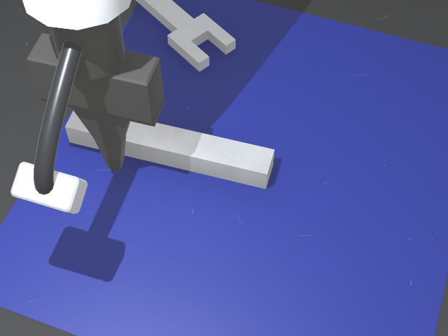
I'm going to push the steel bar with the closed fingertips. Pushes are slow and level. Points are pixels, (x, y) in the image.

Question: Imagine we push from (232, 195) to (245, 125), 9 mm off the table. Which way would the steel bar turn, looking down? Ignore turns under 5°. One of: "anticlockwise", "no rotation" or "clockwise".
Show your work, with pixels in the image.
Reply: In the image, it goes mostly up.
The center of mass is at (169, 145).
The push's line passes right of the center of mass.
Pushing up, right of the center of mass, turns it counterclockwise.
Answer: anticlockwise
